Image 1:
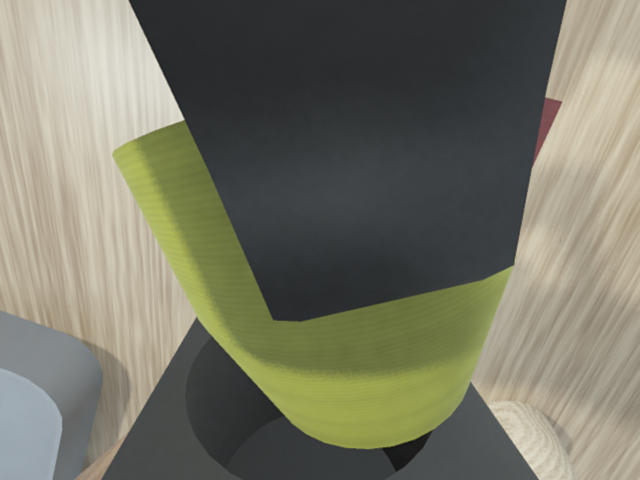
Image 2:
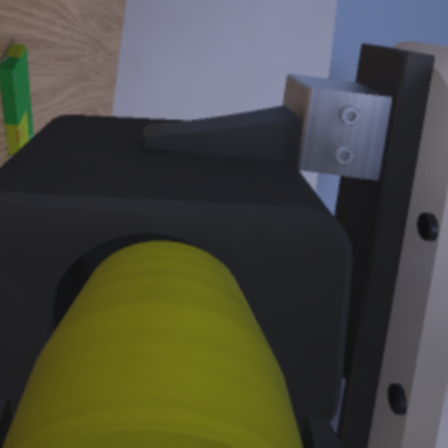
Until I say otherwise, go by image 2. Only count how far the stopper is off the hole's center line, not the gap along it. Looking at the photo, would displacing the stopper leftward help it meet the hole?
Yes
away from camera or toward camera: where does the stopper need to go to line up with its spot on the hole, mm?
away from camera, 6.4 mm
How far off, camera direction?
6.4 mm too close to the camera.
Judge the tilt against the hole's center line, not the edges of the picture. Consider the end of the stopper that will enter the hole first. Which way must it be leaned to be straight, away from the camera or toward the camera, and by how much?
Away from the camera, 14.3°
